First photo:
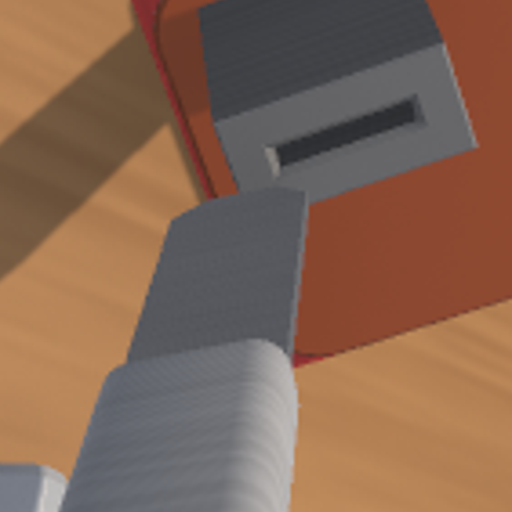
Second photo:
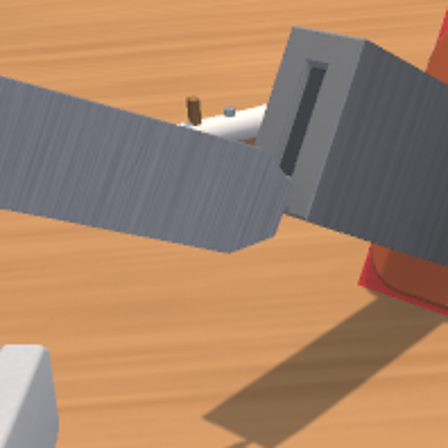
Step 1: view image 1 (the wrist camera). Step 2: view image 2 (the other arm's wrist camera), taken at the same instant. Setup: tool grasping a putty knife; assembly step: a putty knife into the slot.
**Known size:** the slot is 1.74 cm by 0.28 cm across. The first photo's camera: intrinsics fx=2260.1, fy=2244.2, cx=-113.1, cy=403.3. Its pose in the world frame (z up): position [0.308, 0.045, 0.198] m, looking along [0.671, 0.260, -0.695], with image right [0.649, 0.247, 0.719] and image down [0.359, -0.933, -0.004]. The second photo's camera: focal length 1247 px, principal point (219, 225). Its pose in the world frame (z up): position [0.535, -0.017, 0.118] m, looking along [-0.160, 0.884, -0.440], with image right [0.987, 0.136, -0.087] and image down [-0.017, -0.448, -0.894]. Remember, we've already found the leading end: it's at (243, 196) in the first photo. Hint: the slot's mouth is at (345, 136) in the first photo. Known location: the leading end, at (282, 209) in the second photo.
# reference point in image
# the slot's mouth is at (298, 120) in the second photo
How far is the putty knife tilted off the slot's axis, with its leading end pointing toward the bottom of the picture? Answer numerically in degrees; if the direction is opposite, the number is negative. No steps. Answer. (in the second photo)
-4.1
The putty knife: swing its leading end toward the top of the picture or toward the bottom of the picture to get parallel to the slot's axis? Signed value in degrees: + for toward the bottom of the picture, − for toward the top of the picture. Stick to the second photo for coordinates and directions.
+4.1
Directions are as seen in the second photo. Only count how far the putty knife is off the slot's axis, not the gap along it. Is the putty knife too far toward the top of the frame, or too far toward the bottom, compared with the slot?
Too far toward the bottom
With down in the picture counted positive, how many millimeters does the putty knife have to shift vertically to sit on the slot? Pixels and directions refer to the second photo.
-13.7 mm
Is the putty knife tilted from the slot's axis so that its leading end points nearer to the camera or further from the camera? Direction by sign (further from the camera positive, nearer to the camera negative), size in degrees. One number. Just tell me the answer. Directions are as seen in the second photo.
-8.9
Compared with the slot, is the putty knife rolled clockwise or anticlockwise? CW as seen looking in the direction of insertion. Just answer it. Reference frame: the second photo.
Clockwise
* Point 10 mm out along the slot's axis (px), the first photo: (353, 166)
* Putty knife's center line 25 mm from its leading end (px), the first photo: (231, 251)
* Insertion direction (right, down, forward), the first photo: [0.08, -0.46, 0.89]
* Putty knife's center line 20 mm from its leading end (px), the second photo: (182, 186)
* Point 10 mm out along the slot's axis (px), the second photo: (259, 103)
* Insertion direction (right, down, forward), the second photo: [0.62, 0.18, 0.77]
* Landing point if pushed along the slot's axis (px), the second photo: (284, 210)
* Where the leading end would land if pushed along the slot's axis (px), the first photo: (242, 194)
